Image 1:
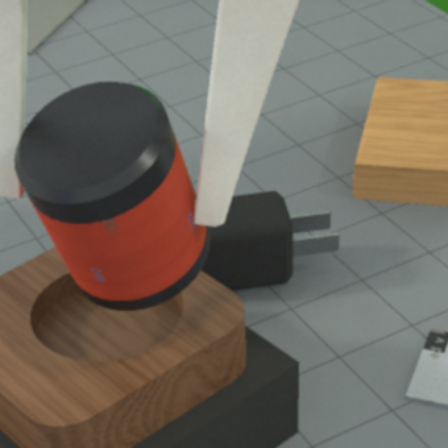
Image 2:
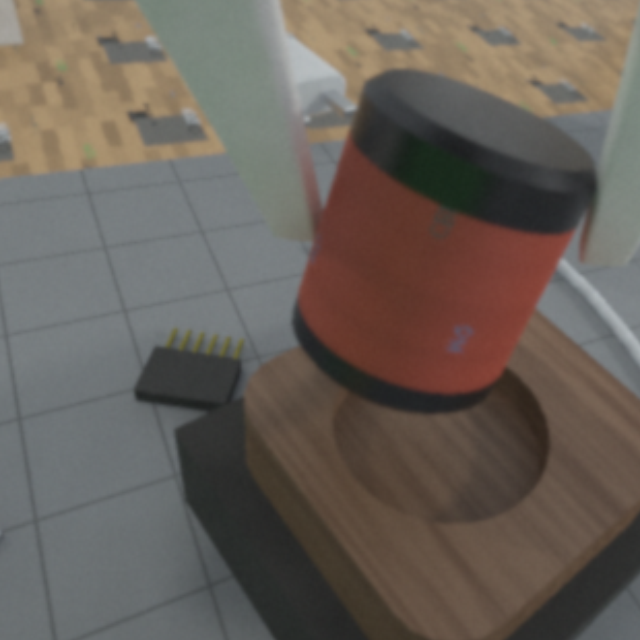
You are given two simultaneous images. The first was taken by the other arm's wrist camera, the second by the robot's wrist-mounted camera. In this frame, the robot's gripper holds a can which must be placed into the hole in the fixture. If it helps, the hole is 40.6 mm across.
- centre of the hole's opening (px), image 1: [106, 309]
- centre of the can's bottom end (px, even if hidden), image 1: [143, 258]
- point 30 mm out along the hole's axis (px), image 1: [90, 211]
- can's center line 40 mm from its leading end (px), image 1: [89, 138]
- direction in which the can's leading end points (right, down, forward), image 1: [0.24, 0.45, 0.86]
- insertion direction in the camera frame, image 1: [0.06, 0.66, 0.75]
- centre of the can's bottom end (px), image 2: [394, 349]
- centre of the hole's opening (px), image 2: [443, 421]
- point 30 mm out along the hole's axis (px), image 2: [478, 306]
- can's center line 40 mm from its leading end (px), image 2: [486, 125]
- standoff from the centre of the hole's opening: 17 mm
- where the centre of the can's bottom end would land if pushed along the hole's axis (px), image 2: [382, 409]
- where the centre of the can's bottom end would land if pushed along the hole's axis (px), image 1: [149, 310]
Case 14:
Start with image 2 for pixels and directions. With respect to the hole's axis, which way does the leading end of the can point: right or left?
left
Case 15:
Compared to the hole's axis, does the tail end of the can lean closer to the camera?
no
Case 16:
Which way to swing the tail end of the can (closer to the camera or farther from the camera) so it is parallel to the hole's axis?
closer
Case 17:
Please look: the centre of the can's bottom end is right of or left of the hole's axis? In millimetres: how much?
left, 11 mm
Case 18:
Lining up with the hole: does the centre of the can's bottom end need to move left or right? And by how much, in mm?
right, 11 mm
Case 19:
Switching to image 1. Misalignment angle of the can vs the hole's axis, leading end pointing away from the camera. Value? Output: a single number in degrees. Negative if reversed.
11
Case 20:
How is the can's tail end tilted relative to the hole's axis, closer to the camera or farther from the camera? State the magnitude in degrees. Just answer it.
closer, 11°
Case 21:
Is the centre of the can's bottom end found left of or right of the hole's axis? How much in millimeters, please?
right, 11 mm
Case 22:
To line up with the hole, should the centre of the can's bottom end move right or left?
left
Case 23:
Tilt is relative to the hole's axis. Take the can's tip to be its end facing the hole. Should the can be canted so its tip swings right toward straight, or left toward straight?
Left
